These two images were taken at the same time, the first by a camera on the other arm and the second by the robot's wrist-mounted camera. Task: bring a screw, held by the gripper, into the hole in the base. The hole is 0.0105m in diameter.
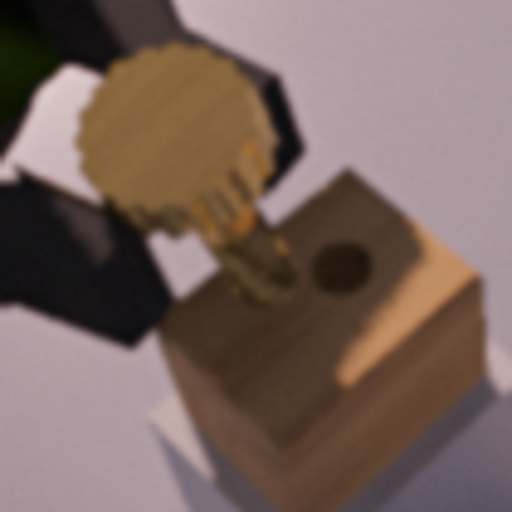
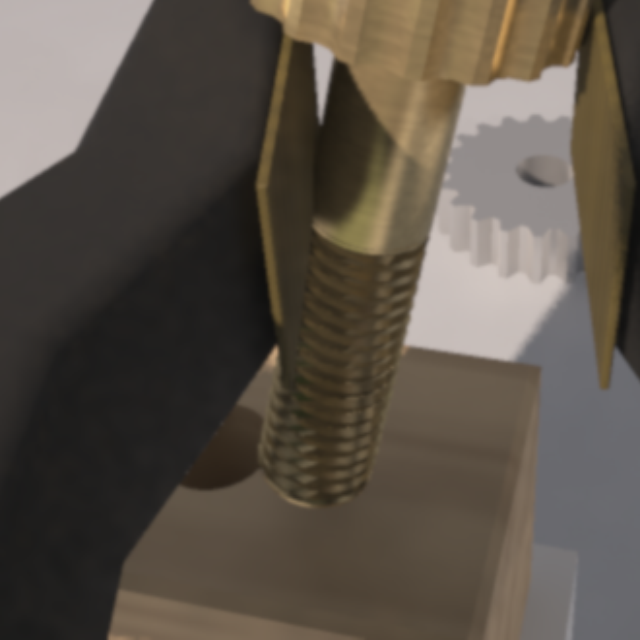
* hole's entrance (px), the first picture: [341, 267]
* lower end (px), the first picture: [266, 279]
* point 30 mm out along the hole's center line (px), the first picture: [321, 158]
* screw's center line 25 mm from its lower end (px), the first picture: [225, 216]
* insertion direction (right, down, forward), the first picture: [0.01, 0.63, 0.78]
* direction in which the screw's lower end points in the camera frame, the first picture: [0.09, 0.47, 0.88]
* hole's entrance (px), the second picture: [215, 445]
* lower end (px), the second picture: [315, 464]
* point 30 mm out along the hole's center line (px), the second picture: [180, 174]
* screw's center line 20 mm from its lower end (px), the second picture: [355, 279]
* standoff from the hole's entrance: 4.8 mm
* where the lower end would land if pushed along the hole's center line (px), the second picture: [318, 504]
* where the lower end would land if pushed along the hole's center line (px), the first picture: [271, 295]
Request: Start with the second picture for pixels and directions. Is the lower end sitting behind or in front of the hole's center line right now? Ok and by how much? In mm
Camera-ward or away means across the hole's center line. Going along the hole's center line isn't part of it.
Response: in front, 8.7 mm
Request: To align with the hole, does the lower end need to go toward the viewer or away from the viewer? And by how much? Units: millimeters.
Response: away, 8.7 mm
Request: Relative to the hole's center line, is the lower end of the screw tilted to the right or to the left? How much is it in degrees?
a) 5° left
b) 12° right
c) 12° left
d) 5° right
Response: c
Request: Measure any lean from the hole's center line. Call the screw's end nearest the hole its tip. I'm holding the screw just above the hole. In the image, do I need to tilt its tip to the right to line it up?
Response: Yes
